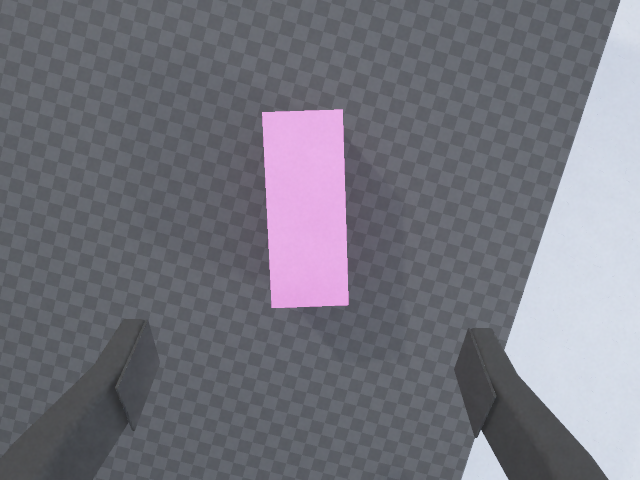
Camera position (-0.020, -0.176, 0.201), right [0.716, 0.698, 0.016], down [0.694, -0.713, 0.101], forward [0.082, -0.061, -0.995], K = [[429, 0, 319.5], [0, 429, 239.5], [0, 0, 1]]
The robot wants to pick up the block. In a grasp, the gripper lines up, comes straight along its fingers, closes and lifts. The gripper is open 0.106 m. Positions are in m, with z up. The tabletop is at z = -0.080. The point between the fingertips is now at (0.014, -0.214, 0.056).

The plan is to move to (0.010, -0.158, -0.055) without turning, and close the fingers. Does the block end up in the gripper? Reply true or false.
false
